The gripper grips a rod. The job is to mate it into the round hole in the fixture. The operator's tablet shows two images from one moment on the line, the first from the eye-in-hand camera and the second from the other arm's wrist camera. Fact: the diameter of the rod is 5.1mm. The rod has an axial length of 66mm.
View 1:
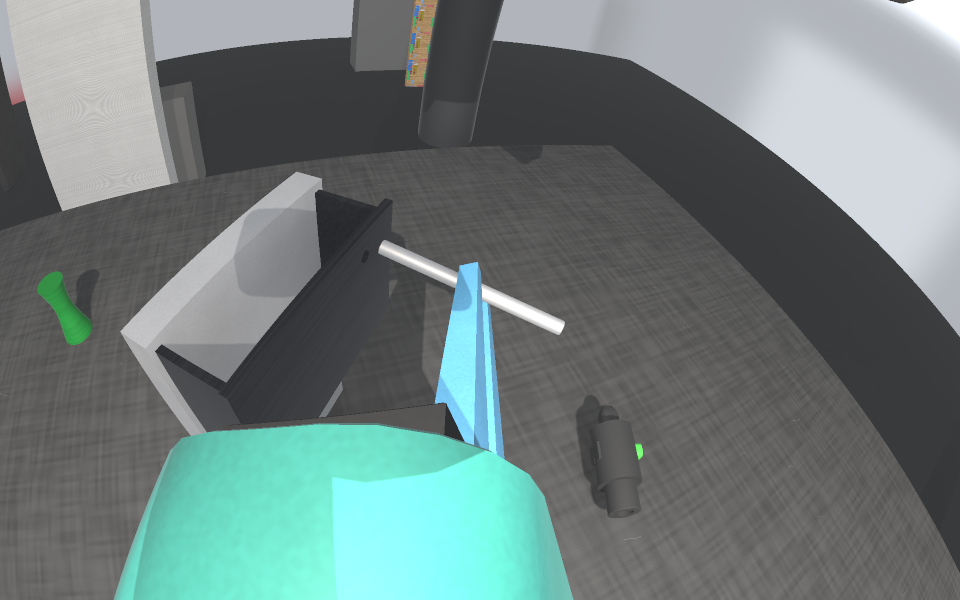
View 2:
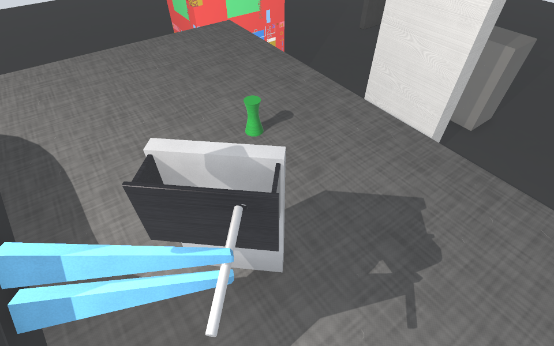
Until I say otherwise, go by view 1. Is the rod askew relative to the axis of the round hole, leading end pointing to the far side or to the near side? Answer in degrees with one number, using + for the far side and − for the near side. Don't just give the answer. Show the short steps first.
If it were straight, the rod would be seen about 70° from end-on
It's seen about 75° from end-on
Its rear end leans 75 - 70 = 5° to the far side, so its leading end points to the near side
Final answer: -5

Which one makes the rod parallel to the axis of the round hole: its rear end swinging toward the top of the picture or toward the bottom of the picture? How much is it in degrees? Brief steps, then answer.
Leading end at [381, 246]
50 mm back along its center line: [518, 308]
If it were straight, that would be at [524, 295]
The difference has a component of 14.3 px toward the bottom of the picture
At about 3.11 px/mm, that's 14.3 / 3.11 = 4.6 mm
Its rear end leans asin(4.6 / 50) = 5° that way, so its leading end points toward the top of the picture
Final answer: 5° up

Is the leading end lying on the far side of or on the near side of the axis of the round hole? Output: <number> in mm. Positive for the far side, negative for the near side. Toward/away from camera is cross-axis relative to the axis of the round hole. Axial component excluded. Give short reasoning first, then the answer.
View 1: leading end at [381, 246], round hole at [365, 256]
View 2: leading end at [238, 207], round hole at [243, 207]
Let g be the gap along the axis, d the offset away from view 1's camera, and s the offset downward in view 1
s ≈ -5.1 mm
In view 1 it looks 4.0 mm out along the axis: 0.93 g + 0.37 d + 0.01 s = 4.0
In view 2 it looks -2.5 mm across the axis (right is positive): 0.86 d - 0.51 s = -2.5
Solving: g = 6.7 mm, d = -5.9 mm
Final answer: -5.9
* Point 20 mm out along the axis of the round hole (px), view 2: [236, 235]
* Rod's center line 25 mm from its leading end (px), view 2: [229, 248]
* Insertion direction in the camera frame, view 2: [0.11, -0.70, 0.70]
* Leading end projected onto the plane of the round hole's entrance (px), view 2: [240, 198]
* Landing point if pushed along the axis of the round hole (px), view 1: [364, 240]

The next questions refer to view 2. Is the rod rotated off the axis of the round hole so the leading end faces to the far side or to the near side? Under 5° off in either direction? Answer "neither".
Near side

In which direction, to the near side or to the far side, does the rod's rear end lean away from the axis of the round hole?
Far side
